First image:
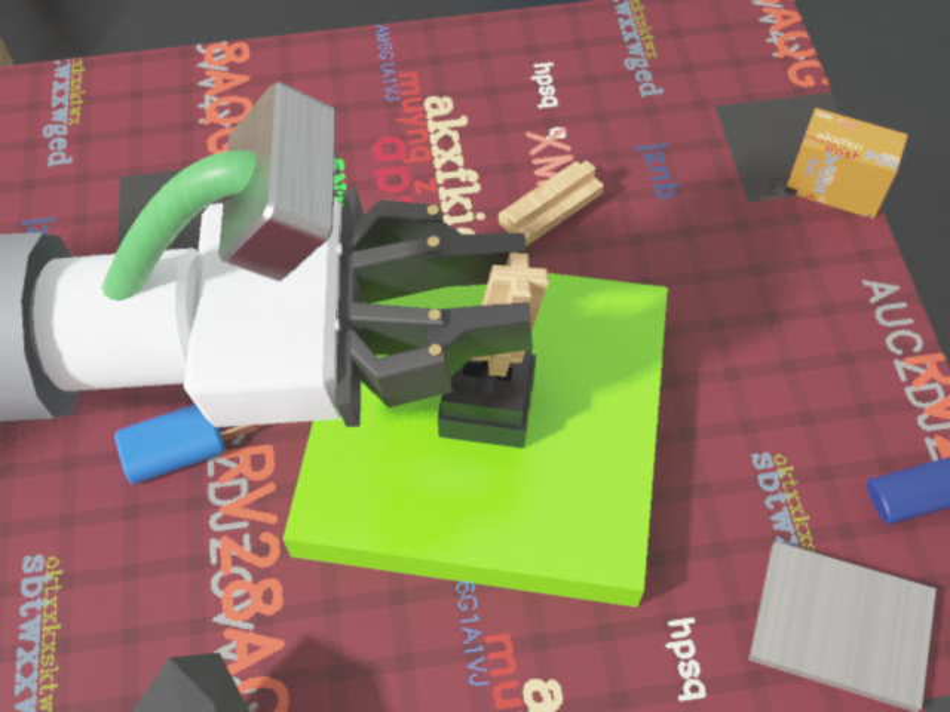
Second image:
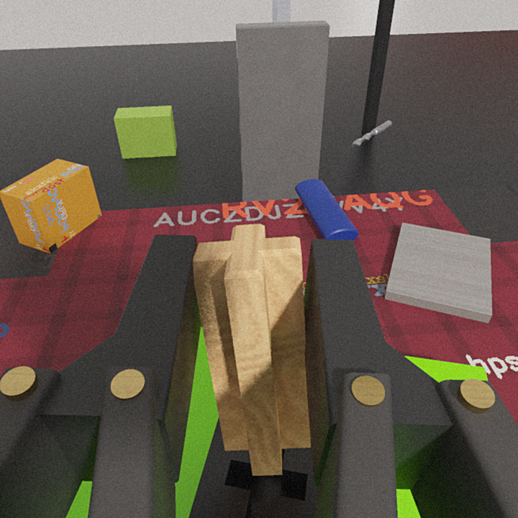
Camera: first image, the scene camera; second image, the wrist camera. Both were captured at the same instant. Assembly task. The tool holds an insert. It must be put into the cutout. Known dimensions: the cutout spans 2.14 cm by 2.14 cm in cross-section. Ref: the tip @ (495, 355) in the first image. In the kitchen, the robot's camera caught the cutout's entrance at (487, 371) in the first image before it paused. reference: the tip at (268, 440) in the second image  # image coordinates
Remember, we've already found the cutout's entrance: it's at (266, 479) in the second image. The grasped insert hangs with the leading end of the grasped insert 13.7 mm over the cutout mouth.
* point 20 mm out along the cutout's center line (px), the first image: (487, 347)
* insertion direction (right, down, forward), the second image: [0.01, 0.78, 0.63]
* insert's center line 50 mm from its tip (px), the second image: (248, 270)
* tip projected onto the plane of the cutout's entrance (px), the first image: (495, 372)
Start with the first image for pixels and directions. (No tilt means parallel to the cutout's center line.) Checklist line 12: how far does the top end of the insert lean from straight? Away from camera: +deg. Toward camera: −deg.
5°
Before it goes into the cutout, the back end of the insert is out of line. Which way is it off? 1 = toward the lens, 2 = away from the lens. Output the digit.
2
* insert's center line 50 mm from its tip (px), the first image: (518, 282)
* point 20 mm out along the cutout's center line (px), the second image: (266, 439)
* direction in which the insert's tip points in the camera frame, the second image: [0.09, 0.87, 0.48]
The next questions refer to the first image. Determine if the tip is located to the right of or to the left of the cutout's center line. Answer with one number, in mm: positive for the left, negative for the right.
-3.5
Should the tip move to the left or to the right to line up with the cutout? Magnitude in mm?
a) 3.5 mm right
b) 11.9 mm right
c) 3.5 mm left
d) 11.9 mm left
c
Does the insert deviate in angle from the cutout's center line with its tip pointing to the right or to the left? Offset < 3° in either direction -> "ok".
left
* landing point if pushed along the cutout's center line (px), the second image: (268, 466)
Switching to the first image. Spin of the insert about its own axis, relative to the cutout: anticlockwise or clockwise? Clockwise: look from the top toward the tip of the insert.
anticlockwise
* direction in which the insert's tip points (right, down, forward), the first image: [-0.16, 0.57, 0.81]
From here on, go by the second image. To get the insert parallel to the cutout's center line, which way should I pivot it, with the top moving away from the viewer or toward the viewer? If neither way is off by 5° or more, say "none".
toward
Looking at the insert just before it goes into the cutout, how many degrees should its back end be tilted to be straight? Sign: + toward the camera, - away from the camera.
+10°
